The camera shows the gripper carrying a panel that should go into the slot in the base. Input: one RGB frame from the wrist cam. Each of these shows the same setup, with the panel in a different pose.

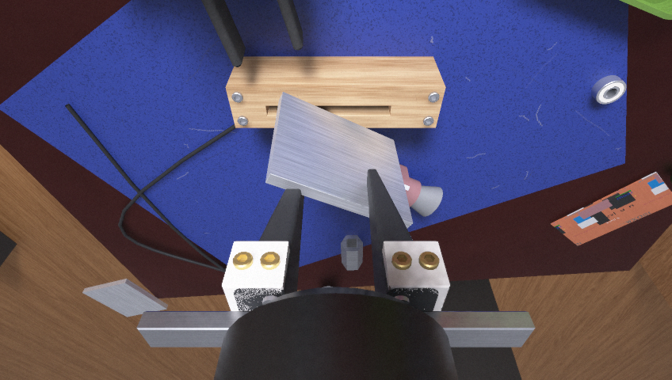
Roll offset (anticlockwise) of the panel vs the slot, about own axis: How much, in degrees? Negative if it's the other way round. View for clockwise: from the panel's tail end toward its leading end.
-28
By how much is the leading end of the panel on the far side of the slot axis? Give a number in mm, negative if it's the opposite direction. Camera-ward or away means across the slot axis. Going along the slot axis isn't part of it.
2
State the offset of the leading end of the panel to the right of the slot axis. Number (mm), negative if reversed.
6
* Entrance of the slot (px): (328, 110)
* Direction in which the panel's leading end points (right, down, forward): [-0.03, -0.71, 0.71]

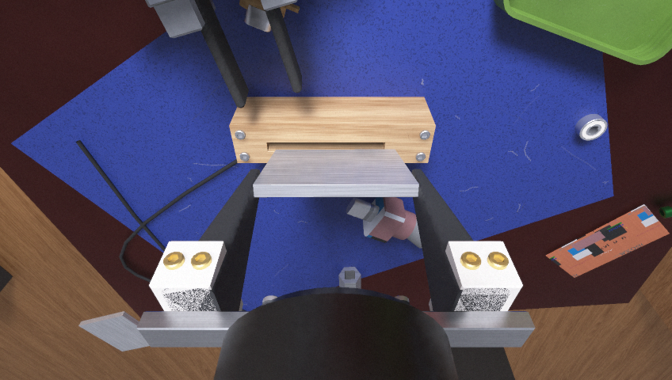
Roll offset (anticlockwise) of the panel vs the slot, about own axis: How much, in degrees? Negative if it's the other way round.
0
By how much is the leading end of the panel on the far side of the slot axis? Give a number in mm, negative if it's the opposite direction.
1
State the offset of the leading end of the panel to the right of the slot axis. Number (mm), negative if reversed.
6
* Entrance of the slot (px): (325, 147)
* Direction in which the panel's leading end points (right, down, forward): [-0.01, -0.34, 0.94]

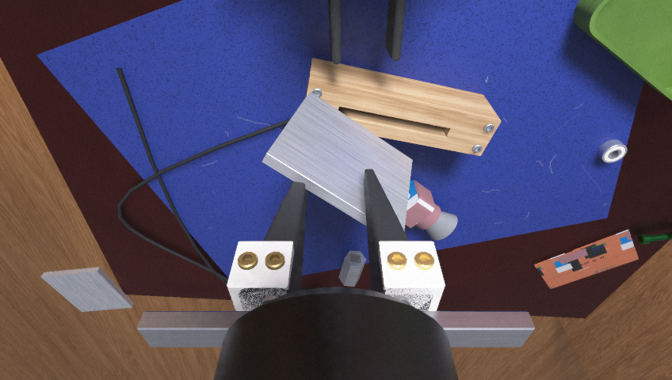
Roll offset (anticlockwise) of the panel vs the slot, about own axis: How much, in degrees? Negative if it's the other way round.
-18
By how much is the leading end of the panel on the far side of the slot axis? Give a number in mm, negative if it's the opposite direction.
-9
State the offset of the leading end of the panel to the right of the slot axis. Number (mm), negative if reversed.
-20
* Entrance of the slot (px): (394, 122)
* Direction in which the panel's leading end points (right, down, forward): [0.22, -0.61, 0.76]

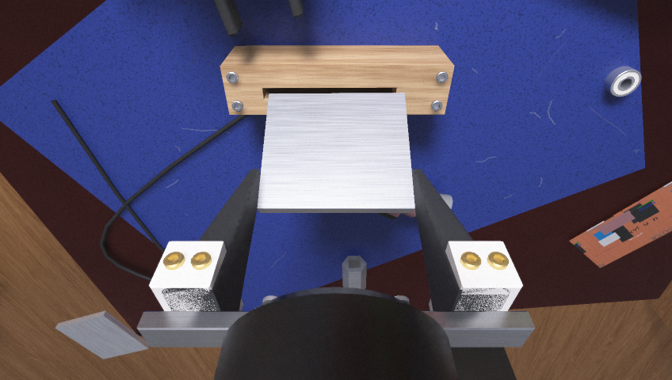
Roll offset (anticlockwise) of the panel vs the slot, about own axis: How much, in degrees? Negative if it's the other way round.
1
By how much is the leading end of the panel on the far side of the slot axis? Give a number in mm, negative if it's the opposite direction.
0
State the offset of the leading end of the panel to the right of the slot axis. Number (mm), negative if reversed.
4
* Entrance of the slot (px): (329, 93)
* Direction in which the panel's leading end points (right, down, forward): [0.01, -0.91, 0.41]

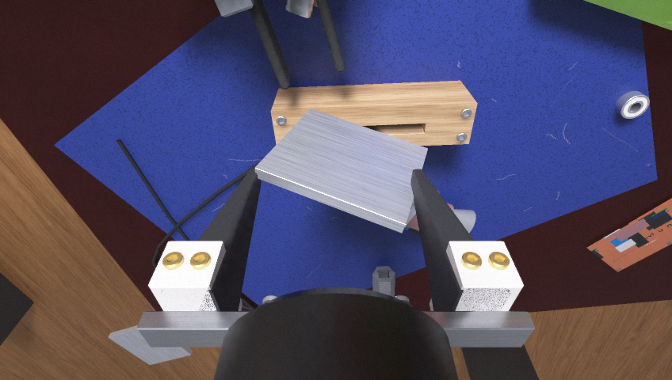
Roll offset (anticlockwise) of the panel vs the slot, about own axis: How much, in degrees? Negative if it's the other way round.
-13
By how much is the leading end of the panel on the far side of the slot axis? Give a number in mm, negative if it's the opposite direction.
-5
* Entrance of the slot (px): (366, 130)
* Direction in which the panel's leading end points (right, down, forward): [0.33, -0.58, 0.74]

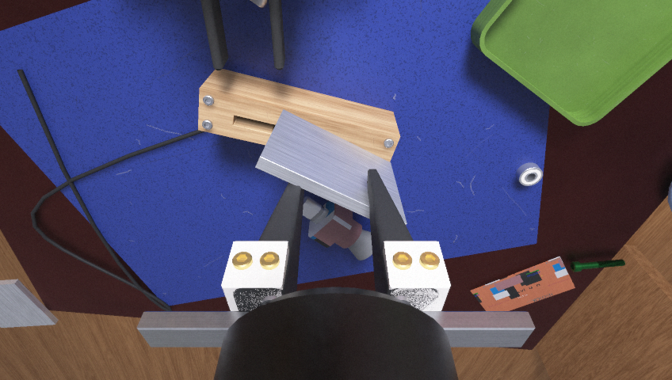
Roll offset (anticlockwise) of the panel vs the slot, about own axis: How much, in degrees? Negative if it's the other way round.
-13
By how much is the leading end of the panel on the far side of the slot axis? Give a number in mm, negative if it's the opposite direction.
-4
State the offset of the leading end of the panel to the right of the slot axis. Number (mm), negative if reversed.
26
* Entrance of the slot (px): (292, 134)
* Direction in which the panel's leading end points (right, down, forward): [0.02, -0.49, 0.87]

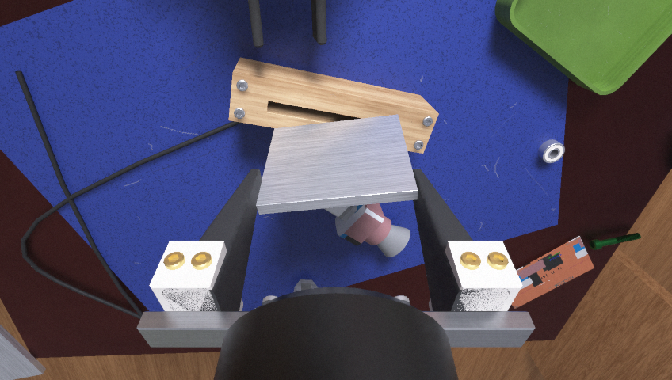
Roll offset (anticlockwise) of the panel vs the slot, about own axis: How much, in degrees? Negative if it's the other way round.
21
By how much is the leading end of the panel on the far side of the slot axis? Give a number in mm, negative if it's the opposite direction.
3
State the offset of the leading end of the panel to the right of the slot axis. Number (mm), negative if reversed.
2
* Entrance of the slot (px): (329, 118)
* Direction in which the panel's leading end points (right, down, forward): [0.00, -0.66, 0.75]

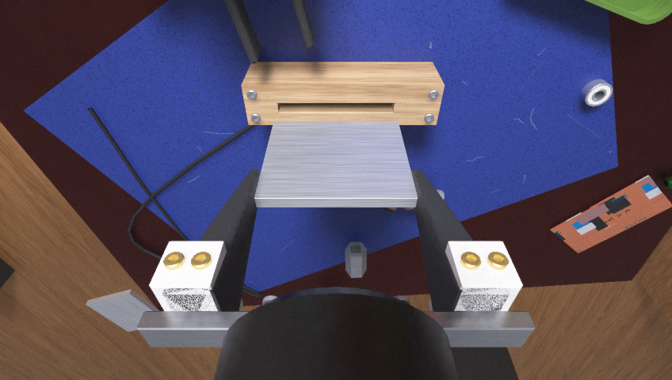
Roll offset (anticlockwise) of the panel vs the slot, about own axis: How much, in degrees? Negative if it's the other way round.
0
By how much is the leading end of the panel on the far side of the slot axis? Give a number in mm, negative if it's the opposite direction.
0
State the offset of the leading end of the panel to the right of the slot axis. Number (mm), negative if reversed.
0
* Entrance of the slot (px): (336, 108)
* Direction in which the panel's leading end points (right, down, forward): [0.00, -0.66, 0.75]
